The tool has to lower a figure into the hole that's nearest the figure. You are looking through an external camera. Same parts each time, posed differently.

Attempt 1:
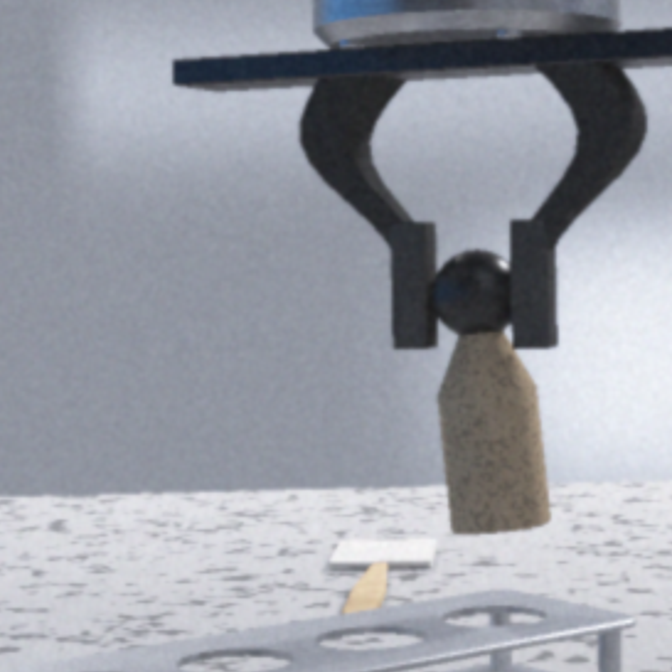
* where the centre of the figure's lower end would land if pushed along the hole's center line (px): [503, 610]
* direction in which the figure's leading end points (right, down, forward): [0.10, 0.99, -0.02]

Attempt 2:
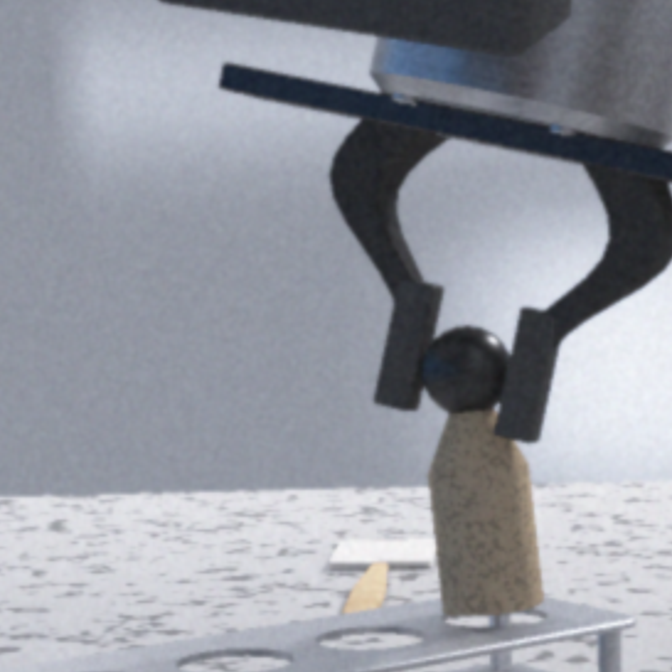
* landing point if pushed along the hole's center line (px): [493, 616]
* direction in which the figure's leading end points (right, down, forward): [0.11, 0.99, -0.02]
